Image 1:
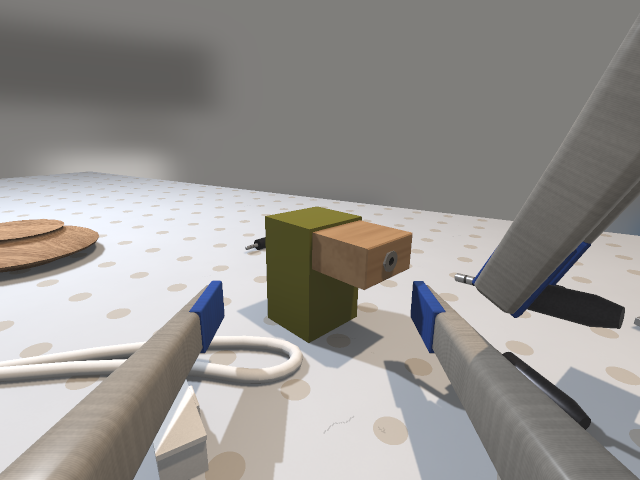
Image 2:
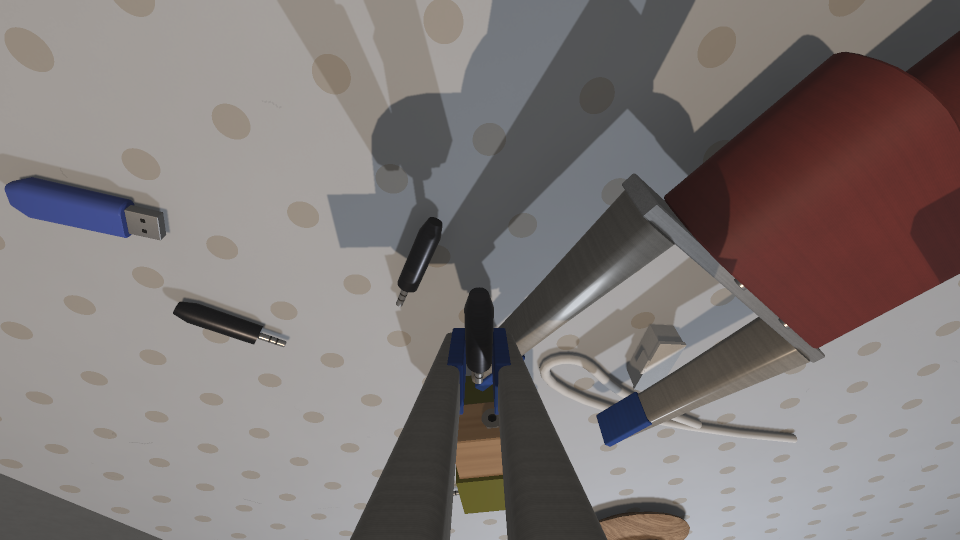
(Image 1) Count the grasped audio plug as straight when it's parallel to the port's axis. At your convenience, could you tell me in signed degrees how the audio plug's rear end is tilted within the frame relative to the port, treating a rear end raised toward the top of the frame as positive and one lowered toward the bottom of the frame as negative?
+3°
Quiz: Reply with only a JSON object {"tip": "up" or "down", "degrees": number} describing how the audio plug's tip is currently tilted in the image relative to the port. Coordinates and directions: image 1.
{"tip": "down", "degrees": 3}
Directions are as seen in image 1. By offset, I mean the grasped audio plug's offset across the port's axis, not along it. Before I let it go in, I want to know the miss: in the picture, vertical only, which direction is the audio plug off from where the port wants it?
Up
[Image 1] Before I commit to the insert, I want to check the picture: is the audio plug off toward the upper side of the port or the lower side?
It's off toward the upper side in the picture.
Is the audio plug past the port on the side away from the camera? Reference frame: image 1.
Yes
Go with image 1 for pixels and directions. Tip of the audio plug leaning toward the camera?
No
